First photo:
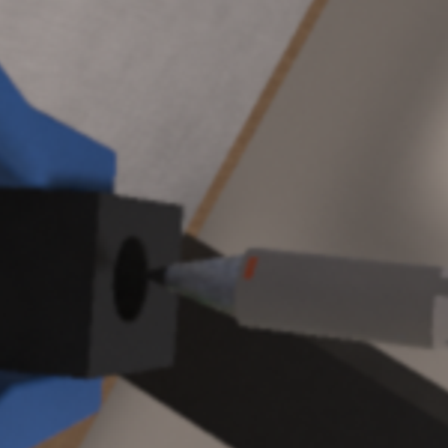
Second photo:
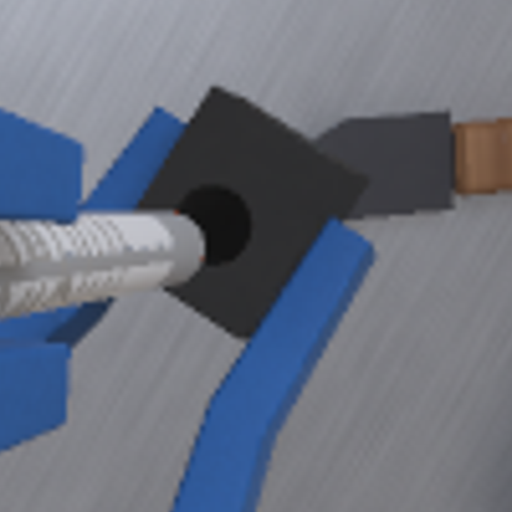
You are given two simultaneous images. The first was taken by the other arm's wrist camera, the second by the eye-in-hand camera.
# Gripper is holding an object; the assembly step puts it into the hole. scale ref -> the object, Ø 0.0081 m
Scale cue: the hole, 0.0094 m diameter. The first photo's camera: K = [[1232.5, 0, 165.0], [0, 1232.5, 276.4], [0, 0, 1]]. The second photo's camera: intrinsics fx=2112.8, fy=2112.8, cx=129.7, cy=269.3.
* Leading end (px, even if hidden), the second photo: (185, 247)
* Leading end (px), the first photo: (144, 274)
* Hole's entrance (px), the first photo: (131, 278)
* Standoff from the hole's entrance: 0.0029 m
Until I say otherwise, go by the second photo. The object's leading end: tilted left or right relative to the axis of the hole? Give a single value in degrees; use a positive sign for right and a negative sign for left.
-2
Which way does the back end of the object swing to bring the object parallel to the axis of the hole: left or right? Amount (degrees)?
Left, 2 deg
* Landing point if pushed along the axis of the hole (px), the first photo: (119, 272)
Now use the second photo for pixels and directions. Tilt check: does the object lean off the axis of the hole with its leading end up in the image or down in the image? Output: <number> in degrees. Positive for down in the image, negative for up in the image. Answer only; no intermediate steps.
-1
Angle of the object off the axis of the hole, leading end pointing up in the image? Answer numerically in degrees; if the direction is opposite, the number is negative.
1
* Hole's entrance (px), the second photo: (210, 225)
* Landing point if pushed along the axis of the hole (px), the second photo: (190, 247)
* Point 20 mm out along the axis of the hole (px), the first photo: (308, 292)
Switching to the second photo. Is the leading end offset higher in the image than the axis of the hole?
No
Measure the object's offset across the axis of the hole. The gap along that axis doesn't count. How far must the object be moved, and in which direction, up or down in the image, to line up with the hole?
2.5 mm up
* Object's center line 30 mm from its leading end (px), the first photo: (427, 307)
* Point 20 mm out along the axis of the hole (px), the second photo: (176, 223)
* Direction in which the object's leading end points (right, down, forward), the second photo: [0.19, -0.03, 0.98]
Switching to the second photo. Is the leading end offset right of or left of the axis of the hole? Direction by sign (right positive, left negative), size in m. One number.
-0.0024
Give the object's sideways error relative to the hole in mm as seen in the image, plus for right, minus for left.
-2.4 mm
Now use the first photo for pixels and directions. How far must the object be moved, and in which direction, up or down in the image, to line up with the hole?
0.6 mm down
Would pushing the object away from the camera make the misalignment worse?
No
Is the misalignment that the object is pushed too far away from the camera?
No
